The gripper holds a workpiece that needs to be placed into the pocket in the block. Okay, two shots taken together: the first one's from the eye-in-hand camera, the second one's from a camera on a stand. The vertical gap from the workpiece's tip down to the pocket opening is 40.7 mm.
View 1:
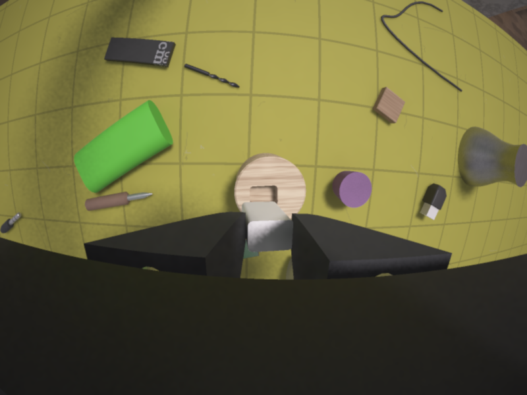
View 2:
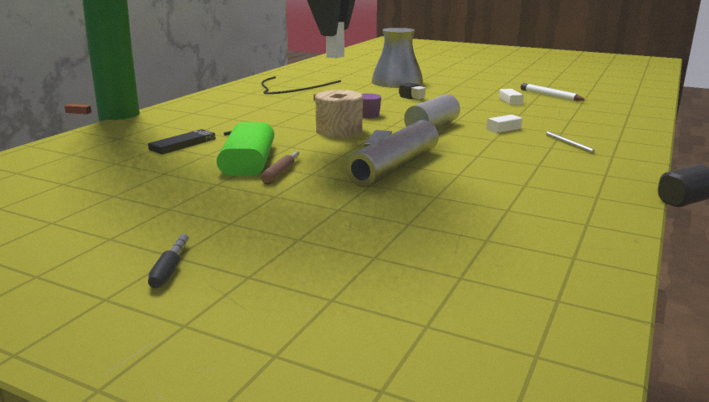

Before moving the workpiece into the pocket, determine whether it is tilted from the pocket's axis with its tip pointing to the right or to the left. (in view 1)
Left
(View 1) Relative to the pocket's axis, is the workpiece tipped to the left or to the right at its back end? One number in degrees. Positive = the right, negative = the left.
4
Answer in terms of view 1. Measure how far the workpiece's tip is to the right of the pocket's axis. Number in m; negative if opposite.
-0.0058
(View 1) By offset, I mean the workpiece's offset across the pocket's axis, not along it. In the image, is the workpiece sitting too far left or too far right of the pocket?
Left
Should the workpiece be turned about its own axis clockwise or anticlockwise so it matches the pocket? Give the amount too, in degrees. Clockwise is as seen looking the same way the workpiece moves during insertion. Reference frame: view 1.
Anticlockwise, 3°
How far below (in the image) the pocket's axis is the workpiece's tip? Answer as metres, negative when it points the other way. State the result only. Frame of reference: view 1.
-0.0003
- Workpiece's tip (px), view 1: (259, 213)
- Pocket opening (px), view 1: (263, 195)
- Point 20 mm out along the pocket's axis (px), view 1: (266, 203)
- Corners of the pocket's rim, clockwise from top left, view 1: (249, 186), (277, 185), (277, 204), (250, 206)
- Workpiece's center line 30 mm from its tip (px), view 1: (269, 233)
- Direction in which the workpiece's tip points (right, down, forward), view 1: [-0.15, -0.20, 0.97]
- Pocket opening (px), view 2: (338, 95)
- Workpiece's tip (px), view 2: (335, 57)
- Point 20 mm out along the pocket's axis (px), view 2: (338, 76)
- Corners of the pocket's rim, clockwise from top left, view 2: (328, 97), (336, 93), (348, 94), (340, 98)
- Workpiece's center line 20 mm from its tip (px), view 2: (335, 36)
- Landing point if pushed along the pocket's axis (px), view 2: (335, 97)
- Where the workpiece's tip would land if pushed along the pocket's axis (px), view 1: (255, 195)
